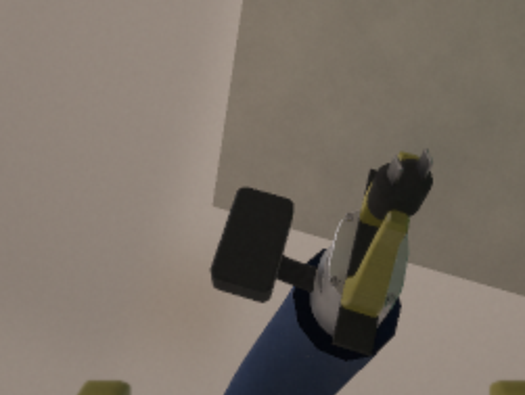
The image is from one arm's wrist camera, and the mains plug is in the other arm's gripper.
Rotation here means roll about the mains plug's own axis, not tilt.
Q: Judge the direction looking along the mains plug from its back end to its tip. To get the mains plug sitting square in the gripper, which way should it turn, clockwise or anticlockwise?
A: anticlockwise
